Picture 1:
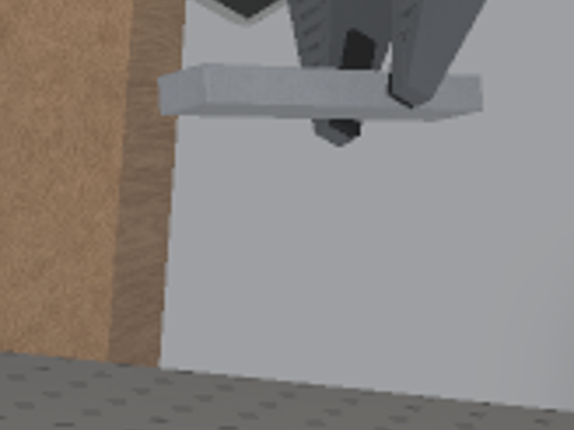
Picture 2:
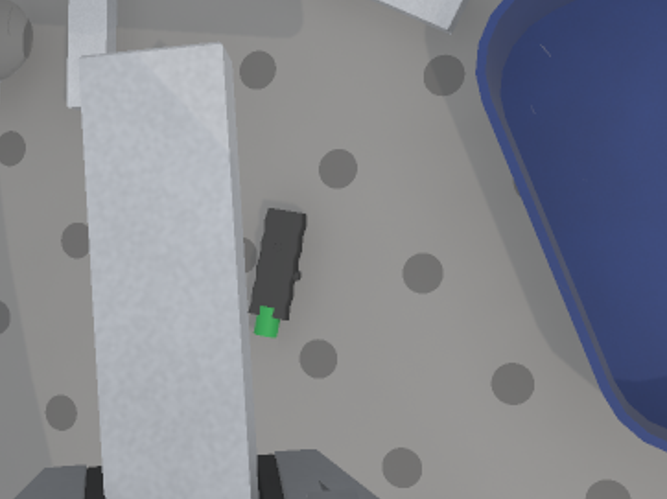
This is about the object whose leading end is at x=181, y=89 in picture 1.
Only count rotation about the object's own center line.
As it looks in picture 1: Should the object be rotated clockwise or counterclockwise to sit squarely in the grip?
counterclockwise
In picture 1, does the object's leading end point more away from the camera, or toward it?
toward
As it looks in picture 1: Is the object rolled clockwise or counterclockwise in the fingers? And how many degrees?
11 deg clockwise
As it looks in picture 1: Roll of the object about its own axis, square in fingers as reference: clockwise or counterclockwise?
clockwise
